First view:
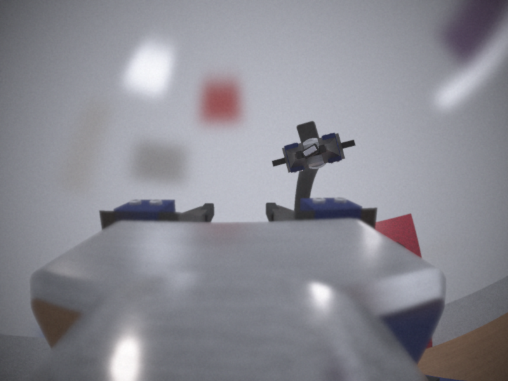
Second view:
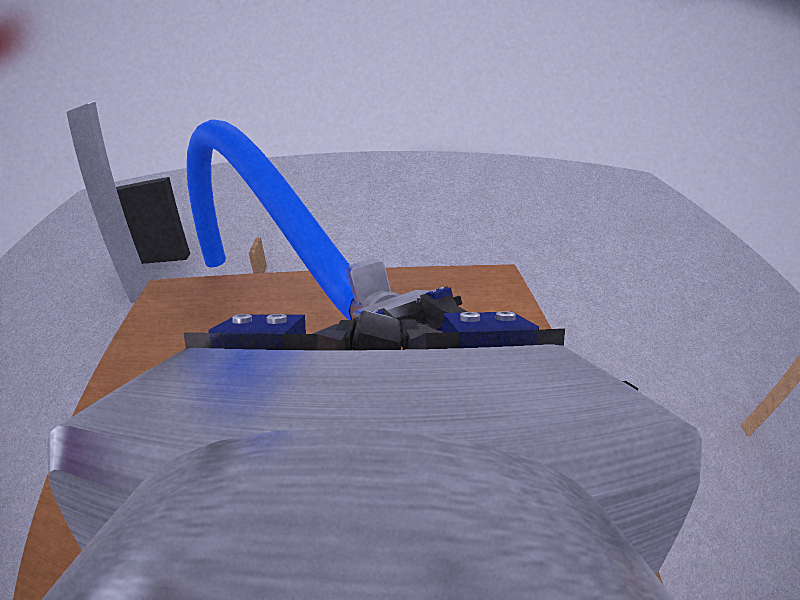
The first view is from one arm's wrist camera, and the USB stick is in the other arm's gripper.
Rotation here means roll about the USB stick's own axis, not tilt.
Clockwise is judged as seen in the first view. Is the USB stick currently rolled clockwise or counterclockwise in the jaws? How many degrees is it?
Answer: Counterclockwise, 15°

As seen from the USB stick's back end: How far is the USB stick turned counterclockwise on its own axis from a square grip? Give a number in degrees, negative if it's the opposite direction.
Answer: -15

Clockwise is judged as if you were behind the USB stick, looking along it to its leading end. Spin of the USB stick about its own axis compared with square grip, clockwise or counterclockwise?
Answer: Clockwise

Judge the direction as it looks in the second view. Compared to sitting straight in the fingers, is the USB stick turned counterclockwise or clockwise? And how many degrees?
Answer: Clockwise, 15°
